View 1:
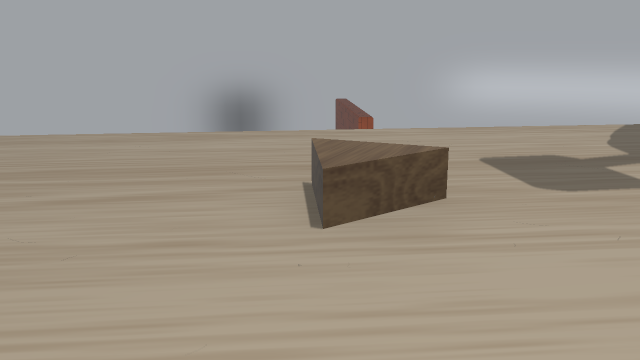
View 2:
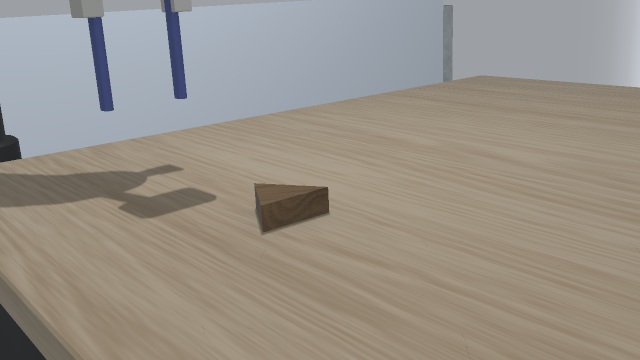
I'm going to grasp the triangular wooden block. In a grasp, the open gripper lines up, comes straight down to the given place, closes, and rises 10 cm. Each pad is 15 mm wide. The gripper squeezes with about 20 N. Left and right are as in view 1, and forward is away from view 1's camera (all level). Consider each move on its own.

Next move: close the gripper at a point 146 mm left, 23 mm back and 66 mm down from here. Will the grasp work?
No

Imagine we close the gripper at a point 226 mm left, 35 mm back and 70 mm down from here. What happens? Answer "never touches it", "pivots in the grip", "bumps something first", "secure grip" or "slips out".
never touches it

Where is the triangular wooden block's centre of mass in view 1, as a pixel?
[360, 176]

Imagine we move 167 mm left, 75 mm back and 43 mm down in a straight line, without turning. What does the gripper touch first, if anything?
Nothing

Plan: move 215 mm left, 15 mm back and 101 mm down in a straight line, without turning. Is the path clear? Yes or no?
No
